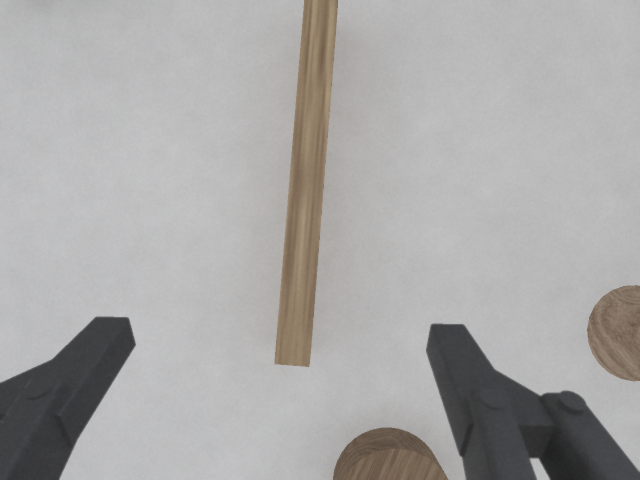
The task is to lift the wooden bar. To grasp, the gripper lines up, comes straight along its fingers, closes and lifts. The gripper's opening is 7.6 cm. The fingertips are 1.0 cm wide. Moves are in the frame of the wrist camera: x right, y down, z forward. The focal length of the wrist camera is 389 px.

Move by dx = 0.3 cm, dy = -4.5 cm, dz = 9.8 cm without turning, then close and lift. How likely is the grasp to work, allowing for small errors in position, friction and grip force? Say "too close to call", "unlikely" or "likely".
likely

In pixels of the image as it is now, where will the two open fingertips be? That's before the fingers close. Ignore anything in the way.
(230, 197) and (379, 200)
